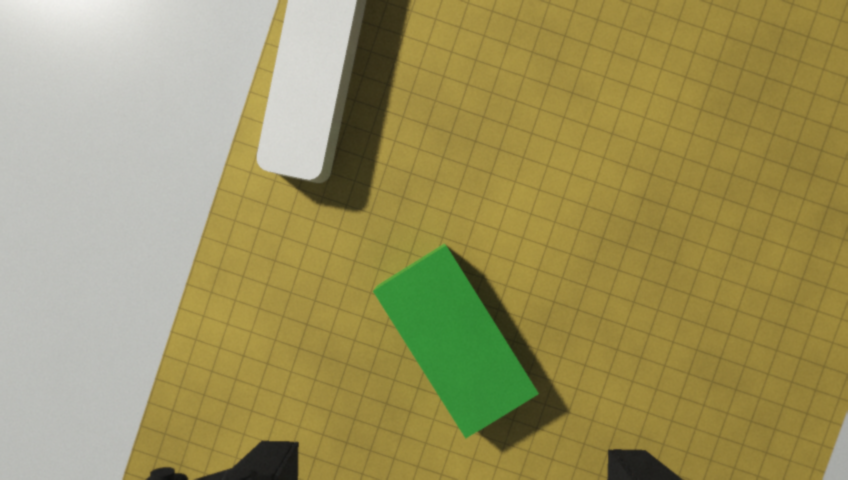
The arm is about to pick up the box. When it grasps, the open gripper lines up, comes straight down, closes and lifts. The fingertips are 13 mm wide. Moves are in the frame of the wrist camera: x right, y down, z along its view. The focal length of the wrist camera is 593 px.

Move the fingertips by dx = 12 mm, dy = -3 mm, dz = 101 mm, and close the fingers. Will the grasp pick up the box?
Yes

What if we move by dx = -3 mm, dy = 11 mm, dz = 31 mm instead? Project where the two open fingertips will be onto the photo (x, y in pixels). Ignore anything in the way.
(311, 464) and (564, 470)

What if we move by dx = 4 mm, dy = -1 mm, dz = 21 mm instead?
(330, 434) and (598, 440)

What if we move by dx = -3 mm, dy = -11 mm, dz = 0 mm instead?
(286, 421) and (595, 428)

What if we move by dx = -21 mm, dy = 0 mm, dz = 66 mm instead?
(278, 395) and (488, 400)
